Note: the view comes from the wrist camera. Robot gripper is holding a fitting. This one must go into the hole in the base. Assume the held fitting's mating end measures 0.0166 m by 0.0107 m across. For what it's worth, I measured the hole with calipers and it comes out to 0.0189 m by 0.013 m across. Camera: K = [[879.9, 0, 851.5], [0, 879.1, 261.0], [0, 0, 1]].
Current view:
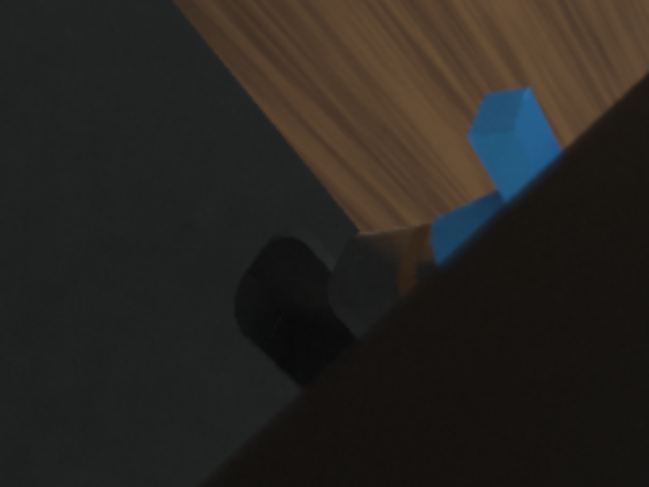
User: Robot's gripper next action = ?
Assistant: Tilt the fitting's rear end 6 degrees toward the bottom of the picture and 5 degrees to the near side, pivoting on its tip. Move the fitting 1 mm toward the bottom of the picture and 2 mm to the far side. Then guide it straight in.

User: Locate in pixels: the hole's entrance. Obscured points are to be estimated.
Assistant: x=313, y=317

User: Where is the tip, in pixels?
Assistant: x=378, y=307

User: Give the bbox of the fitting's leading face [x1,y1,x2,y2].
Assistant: [328, 237, 420, 374]

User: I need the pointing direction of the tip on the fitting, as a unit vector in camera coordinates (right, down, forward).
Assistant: [-0.99, 0.13, 0.08]

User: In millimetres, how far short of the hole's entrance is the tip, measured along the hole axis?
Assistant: 10 mm

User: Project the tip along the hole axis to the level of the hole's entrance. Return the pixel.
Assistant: x=302, y=309

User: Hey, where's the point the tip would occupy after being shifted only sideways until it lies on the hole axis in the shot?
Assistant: x=388, y=315
